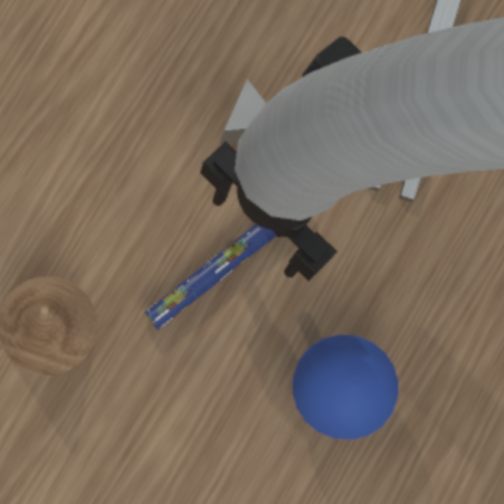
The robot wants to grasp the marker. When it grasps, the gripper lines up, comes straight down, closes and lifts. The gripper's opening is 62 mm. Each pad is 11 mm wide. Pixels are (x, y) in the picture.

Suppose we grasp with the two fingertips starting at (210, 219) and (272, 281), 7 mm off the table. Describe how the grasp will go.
It's held firmly, and lifts cleanly.
